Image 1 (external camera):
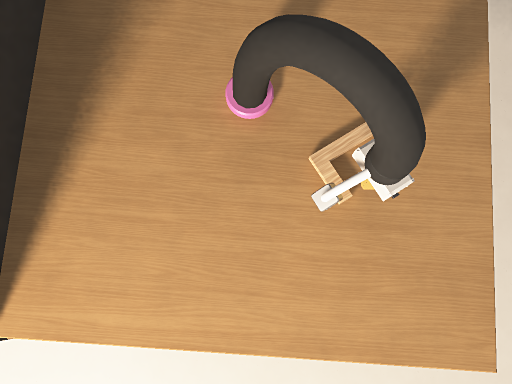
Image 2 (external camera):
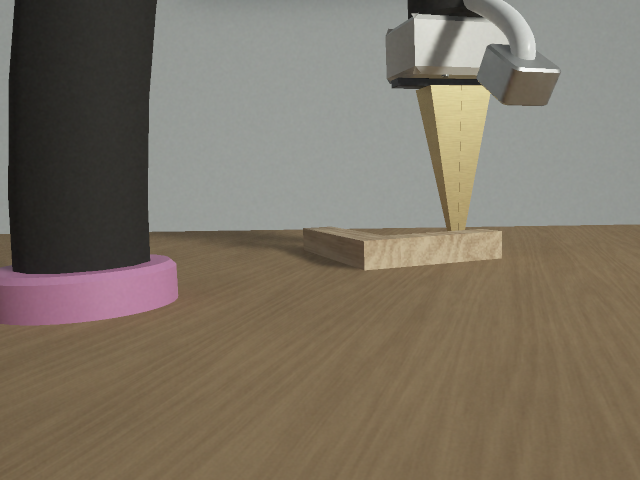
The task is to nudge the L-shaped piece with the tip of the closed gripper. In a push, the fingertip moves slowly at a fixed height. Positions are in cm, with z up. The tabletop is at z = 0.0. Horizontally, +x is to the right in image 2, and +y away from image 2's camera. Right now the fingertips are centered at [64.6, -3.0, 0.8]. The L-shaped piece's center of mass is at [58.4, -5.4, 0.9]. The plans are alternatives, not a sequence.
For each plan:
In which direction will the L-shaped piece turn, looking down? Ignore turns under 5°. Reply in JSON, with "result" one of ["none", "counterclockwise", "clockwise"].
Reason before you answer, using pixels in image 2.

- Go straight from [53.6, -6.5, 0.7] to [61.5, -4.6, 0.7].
Center of mass: [377, 245]
Path: [312, 253] to [418, 246]
The line of the push goes through the center of mass.
That leaves almost no lever to turn it.
Answer: {"result": "none"}

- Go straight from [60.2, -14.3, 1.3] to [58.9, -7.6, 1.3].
Center of mass: [377, 245]
Path: [424, 253] to [387, 243]
The line of the push goes through the center of mass.
That leaves almost no lever to turn it.
Answer: {"result": "none"}

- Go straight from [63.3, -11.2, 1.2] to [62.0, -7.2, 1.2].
Center of mass: [377, 245]
Path: [464, 248] to [432, 242]
Looking along the push, its line passes 2.9 cm right of the center of mass.
Pushing on the right turns it counterclockwise.
Answer: {"result": "counterclockwise"}
